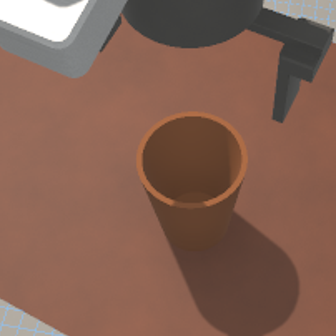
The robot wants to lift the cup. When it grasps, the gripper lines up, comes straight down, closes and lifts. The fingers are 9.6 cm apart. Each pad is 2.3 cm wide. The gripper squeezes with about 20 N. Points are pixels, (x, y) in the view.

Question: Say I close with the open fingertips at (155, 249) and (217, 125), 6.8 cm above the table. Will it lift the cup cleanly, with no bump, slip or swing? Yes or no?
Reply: Yes
